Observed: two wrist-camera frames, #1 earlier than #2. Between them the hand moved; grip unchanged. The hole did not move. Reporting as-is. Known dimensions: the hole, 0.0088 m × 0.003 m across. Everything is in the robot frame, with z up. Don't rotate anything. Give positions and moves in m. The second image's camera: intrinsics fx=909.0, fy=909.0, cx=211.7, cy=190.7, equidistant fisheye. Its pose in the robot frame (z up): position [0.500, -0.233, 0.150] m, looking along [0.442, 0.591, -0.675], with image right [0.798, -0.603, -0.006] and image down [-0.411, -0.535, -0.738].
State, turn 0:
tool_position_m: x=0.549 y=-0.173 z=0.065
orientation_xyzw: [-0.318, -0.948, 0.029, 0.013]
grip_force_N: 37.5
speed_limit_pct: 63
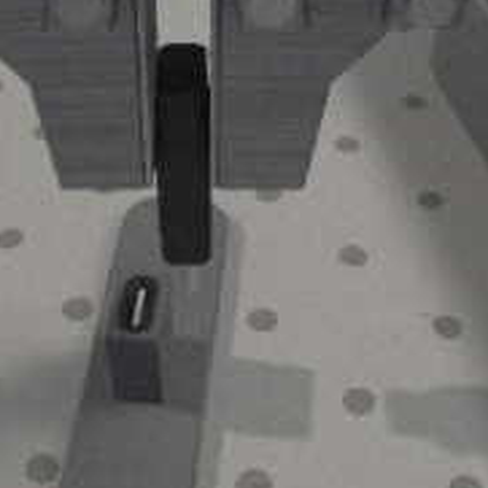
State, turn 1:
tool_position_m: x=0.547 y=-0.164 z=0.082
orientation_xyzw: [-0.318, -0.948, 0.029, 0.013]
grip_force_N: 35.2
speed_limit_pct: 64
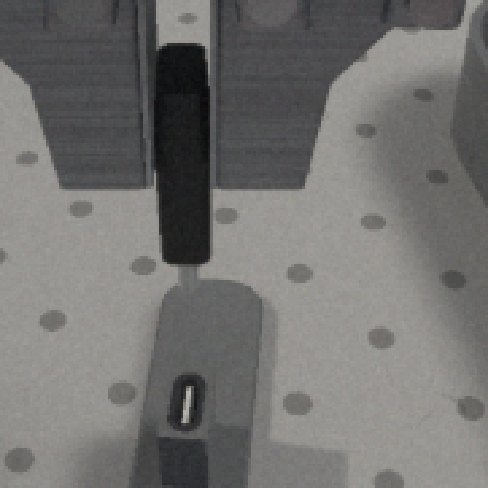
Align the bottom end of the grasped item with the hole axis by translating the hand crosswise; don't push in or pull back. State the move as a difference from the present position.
x=-0.004 y=-0.004 z=0.000

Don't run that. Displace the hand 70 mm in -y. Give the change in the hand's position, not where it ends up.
x=0.000 y=-0.070 z=0.000

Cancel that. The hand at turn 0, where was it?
x=0.549 y=-0.173 z=0.065
